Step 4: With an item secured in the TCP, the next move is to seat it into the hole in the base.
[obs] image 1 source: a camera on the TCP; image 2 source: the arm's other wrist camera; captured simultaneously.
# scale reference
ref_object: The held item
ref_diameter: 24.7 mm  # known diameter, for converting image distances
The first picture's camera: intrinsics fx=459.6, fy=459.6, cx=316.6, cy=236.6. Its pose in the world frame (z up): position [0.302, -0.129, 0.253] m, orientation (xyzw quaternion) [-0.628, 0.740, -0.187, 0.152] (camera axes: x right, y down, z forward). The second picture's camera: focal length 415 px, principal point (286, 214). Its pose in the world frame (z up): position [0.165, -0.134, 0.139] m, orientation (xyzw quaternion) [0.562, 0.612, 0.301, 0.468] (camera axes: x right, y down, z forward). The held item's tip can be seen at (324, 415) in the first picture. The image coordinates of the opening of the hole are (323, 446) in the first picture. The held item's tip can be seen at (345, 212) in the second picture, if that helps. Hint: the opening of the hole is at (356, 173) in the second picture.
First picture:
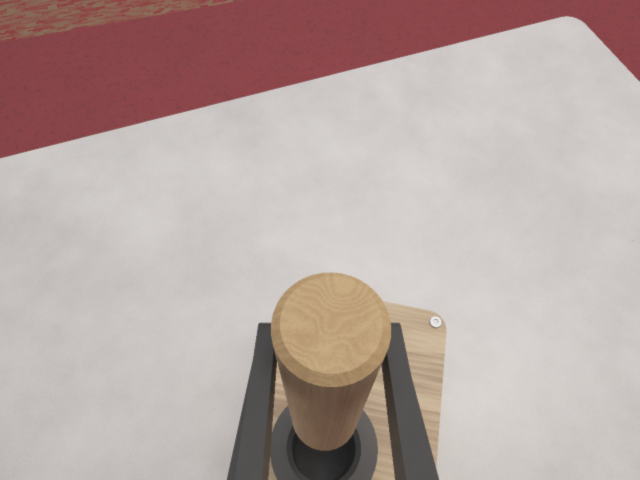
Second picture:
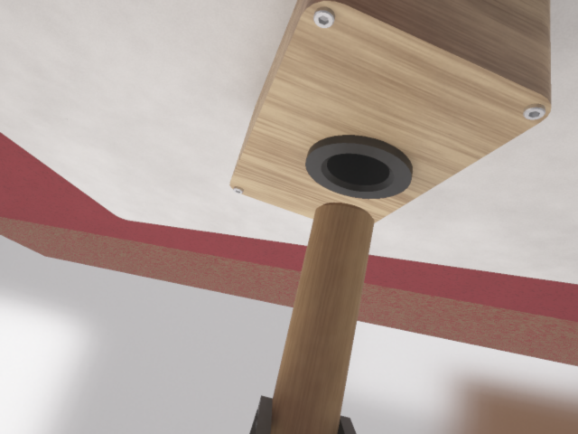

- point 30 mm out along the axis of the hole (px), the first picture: (325, 441)
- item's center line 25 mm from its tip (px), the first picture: (325, 401)
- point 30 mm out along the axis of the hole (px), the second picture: (343, 242)
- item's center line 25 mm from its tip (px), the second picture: (333, 270)
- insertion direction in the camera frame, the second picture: [0.23, -0.89, 0.38]
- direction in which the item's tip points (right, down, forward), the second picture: [0.23, -0.92, 0.32]
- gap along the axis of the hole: 13 mm
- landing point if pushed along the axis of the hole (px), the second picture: (350, 184)
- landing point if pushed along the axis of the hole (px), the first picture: (323, 419)
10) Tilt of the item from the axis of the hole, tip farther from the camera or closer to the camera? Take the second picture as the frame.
closer
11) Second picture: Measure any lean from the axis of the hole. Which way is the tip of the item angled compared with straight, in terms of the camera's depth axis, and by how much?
Toward the camera, 4°
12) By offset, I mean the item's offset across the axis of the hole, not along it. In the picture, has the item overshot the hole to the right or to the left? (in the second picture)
It has overshot to the left.
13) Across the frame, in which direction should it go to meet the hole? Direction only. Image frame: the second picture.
right
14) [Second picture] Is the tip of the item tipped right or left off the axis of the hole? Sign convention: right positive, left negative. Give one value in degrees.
0
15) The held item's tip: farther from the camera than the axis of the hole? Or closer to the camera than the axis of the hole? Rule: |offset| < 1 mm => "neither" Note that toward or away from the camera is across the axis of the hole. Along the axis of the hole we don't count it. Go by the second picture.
farther
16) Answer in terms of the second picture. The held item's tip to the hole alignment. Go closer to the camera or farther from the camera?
closer
